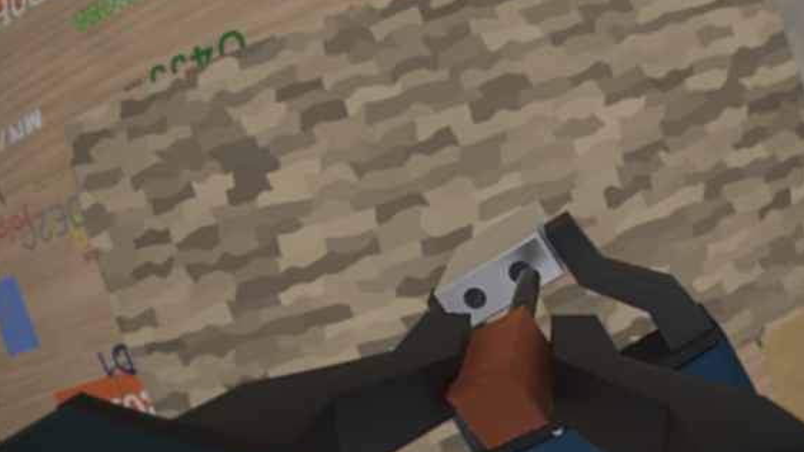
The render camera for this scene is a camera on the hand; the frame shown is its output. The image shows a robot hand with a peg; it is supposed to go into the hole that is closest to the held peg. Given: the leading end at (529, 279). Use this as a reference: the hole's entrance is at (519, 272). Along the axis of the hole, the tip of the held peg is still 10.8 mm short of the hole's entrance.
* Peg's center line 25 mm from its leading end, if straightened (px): (528, 312)
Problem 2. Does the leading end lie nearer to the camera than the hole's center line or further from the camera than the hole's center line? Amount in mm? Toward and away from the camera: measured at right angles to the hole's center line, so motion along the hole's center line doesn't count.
1.7 mm nearer
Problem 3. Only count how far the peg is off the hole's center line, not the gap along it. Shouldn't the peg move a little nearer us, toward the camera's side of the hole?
No
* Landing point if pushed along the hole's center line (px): (530, 267)
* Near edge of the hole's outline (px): (520, 261)
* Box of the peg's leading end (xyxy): [518, 268, 541, 290]
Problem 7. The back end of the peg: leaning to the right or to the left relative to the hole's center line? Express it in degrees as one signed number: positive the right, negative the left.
-4
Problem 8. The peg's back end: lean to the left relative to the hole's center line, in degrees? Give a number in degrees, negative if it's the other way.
4
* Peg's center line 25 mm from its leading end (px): (521, 312)
